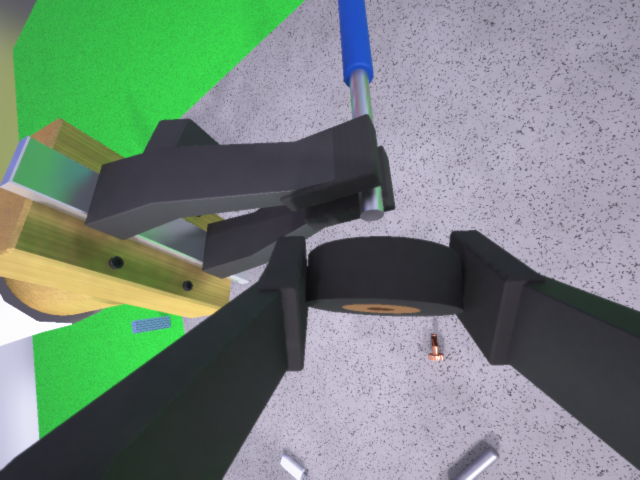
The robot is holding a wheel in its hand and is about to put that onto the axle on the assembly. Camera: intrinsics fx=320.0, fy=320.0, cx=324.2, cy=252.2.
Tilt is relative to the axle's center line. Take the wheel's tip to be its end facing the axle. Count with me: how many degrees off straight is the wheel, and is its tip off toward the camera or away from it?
7 degrees, toward the camera.
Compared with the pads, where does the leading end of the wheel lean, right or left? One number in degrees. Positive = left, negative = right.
-5
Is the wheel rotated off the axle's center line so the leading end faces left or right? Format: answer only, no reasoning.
right
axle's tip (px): [372, 215]
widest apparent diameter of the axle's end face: 24 px
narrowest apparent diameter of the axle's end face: 12 px
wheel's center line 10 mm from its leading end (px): [380, 292]
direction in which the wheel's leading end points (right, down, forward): [0.06, -0.96, 0.27]
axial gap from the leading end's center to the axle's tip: 14.4 mm
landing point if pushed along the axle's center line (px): [376, 215]
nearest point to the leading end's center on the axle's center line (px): [376, 258]
